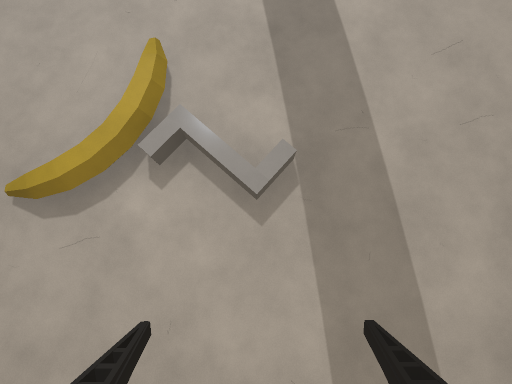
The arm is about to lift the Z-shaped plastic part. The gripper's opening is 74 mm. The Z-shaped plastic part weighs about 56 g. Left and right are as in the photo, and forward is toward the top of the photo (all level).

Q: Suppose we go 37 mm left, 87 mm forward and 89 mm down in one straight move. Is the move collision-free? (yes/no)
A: yes
